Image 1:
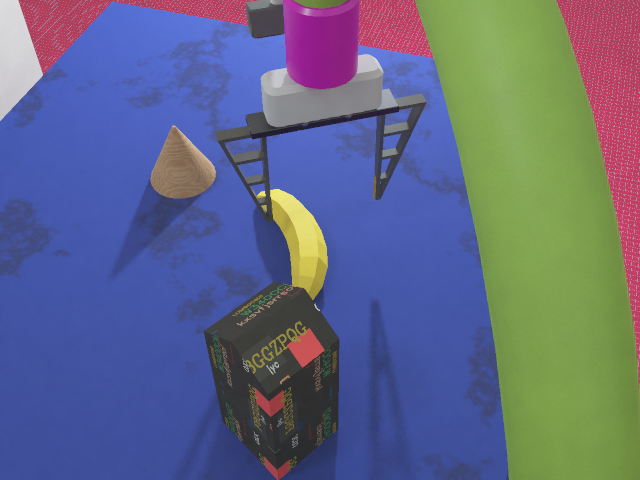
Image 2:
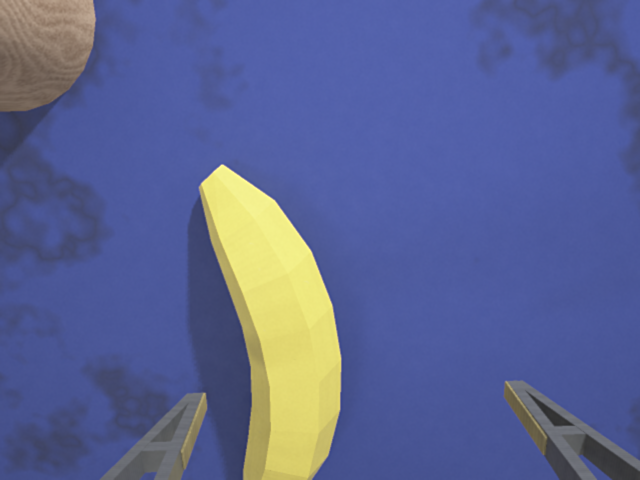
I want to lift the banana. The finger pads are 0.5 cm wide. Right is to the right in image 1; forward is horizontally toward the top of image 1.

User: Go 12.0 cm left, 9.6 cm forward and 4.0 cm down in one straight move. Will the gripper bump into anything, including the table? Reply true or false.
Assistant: true
